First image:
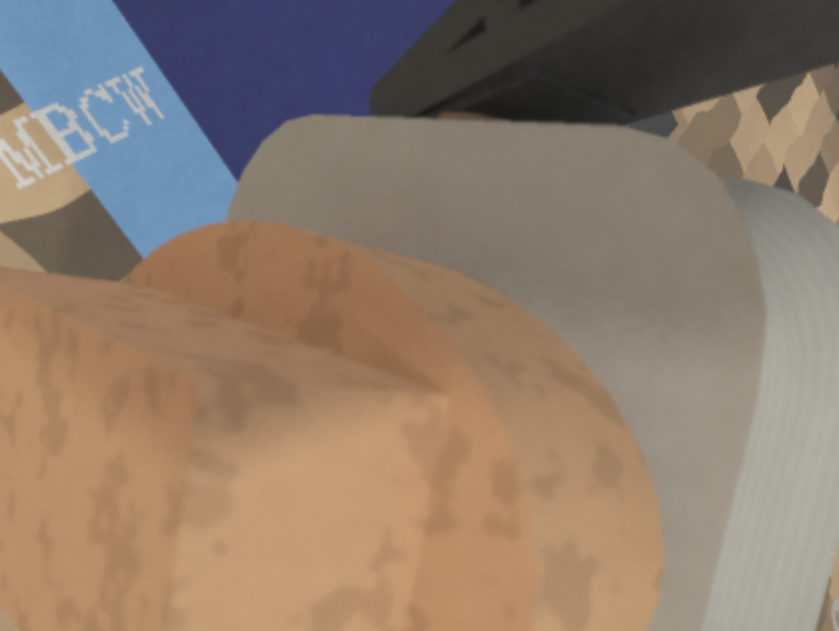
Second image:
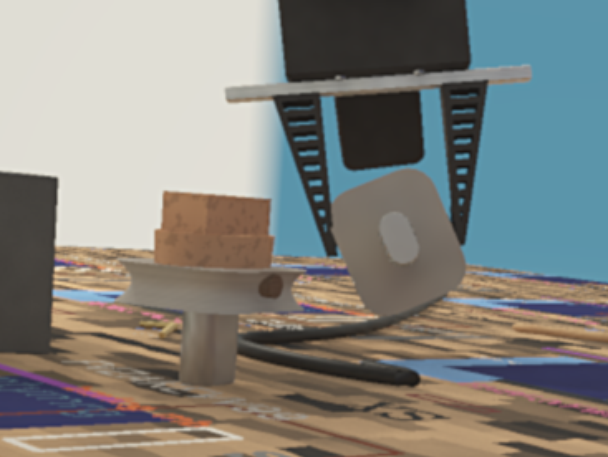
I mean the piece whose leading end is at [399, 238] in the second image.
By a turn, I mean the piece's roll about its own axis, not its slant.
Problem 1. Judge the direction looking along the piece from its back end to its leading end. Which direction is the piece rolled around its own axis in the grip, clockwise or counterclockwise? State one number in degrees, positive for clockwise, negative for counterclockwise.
+17

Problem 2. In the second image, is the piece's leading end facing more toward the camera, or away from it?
Toward

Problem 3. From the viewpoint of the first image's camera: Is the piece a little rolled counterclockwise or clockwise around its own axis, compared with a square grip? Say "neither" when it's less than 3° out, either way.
Clockwise

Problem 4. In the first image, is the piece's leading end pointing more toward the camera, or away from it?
Away
